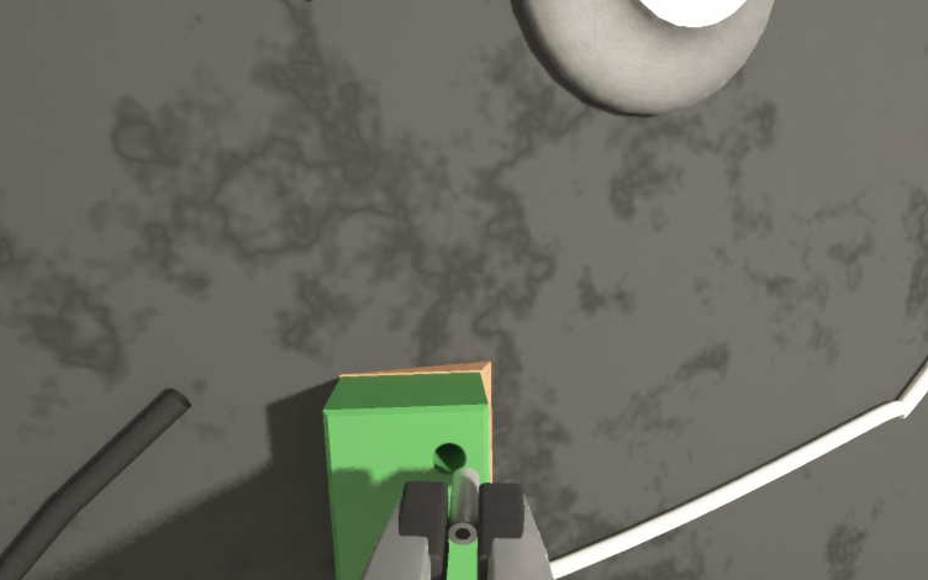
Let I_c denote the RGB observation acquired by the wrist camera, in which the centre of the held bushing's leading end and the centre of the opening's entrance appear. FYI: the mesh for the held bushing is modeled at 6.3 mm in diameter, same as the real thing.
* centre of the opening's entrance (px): [448, 459]
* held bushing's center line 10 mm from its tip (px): [464, 506]
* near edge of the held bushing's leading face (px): [464, 467]
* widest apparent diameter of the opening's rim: 33 px
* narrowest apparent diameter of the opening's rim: 31 px
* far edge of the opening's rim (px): [450, 474]
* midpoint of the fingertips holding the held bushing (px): [463, 519]
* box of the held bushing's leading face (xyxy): [452, 467, 479, 489]
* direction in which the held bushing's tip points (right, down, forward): [0.03, -0.44, 0.90]
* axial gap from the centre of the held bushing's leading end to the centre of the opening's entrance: 6.4 mm
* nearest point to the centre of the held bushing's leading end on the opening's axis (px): [449, 470]
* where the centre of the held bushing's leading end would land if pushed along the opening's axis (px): [464, 467]

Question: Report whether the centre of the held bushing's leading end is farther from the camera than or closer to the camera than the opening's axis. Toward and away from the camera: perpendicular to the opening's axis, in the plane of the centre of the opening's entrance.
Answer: farther

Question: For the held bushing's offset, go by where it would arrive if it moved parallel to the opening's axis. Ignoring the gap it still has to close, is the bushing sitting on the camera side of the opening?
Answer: No

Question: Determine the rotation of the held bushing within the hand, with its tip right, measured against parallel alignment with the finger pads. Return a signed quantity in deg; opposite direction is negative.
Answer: 0

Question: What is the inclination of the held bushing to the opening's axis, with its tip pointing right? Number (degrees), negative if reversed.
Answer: +5

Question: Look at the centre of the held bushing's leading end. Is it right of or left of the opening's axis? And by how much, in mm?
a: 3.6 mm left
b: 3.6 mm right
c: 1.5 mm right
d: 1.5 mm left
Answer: b

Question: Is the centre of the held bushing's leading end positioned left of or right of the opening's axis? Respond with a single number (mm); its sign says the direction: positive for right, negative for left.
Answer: +3.6

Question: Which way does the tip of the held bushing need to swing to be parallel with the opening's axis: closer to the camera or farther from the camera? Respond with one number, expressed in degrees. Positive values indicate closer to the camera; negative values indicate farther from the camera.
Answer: -12

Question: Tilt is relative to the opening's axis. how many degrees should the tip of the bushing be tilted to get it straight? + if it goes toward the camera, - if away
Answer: -12°
